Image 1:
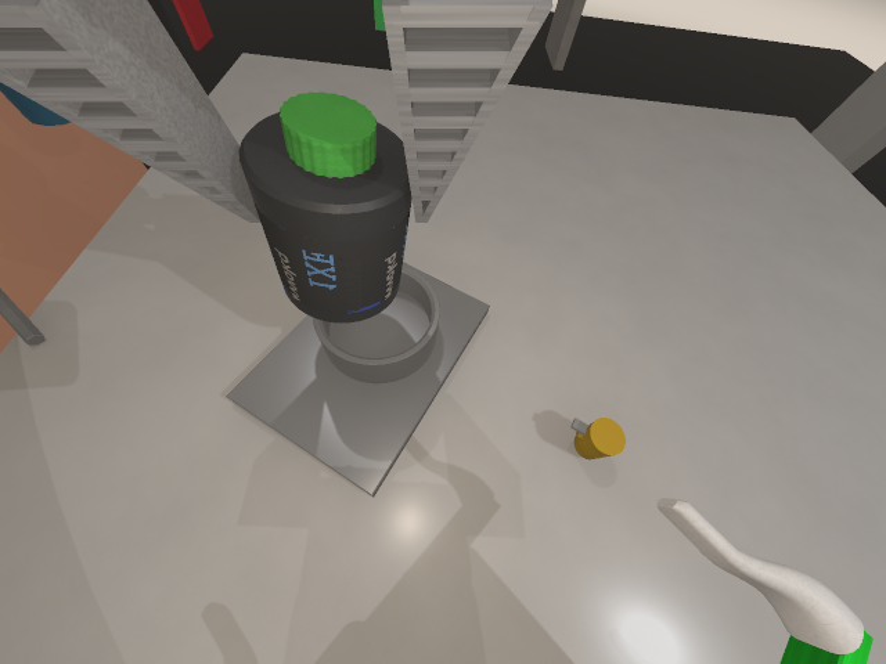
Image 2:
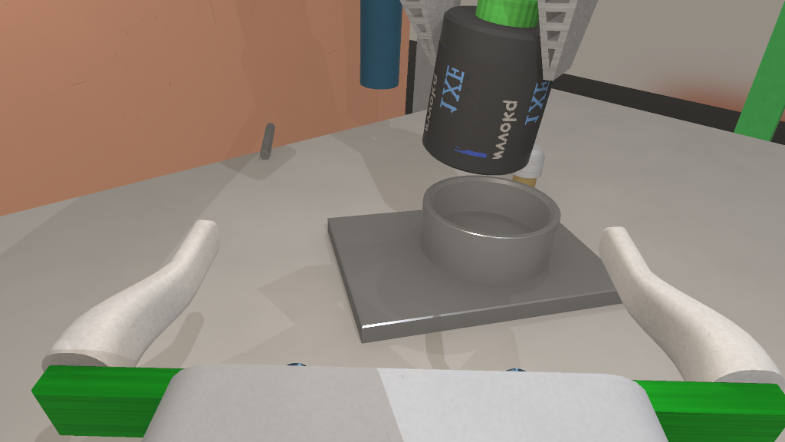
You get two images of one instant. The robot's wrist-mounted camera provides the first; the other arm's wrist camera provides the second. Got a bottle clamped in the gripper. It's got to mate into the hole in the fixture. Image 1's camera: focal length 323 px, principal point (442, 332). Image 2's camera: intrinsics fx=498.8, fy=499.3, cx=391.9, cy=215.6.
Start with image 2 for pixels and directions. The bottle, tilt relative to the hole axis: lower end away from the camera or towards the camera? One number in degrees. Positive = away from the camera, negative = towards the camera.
3
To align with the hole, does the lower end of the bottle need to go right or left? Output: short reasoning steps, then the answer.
Lower end at (474, 150), hole at (490, 202)
Gap along the axis ≈ 27.3 mm
Pushed straight in, it lands at (469, 193)
Its miss has a component of 23.1 px left
Scale that way ≈ 1.7 px/mm
Offset = 23.1 / 1.7 = 13.6 mm
=> right
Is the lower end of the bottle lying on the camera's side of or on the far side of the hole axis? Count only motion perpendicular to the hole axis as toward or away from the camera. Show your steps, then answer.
Image 2: lower end at (474, 150), hole at (490, 202)
Image 1: lower end at (343, 277), hole at (377, 307)
Let g be the gap along the axis, d the offset away from image 2's camera, and s the offset to the right in image 2
s ≈ -13.6 mm
In image 2 it looks 28.5 mm out along the axis: 0.9 g + 0.44 d + 0.01 s = 28.5
In image 1 it looks 19.0 mm out along the axis: 0.57 g + 0.77 d + 0.28 s = 19.0
Solving: g = 27.2 mm, d = 9.5 mm
=> far side
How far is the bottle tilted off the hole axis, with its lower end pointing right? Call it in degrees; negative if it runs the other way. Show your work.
Lower end at (474, 150)
50 mm back along its center line: (494, 65)
If it were straight, that would be at (486, 62)
The difference has a component of 9.2 px right
At about 1.91 px/mm, that's 9.2 / 1.91 = 4.8 mm
Its top leans asin(4.8 / 50) = 6° that way, so its lower end points left
=> -6
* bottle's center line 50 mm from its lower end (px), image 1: (337, 203)
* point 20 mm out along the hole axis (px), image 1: (374, 288)
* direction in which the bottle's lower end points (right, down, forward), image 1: [-0.20, 0.50, 0.84]
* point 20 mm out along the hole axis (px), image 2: (495, 171)
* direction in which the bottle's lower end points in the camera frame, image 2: [-0.13, 0.83, 0.54]
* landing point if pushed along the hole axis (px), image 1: (351, 305)
